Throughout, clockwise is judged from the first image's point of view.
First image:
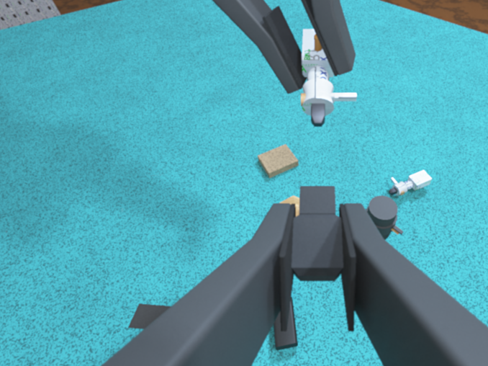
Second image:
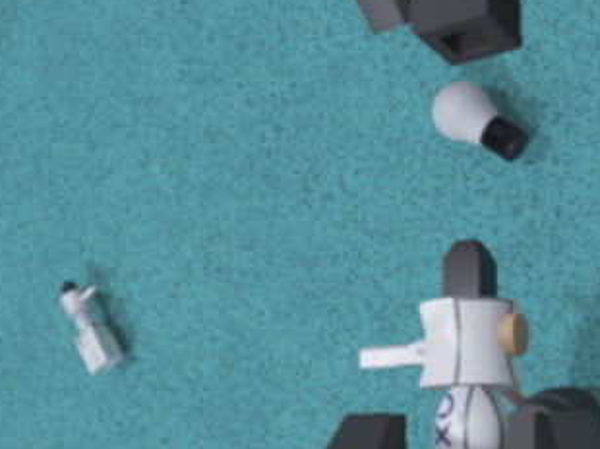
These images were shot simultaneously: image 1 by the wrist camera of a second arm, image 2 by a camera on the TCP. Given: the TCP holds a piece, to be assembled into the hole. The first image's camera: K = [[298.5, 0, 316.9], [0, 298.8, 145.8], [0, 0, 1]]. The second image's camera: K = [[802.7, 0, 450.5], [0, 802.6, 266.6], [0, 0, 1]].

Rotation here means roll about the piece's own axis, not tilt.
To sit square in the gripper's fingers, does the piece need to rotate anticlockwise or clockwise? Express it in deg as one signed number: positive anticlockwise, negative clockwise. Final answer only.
27
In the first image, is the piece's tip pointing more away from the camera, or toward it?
Toward
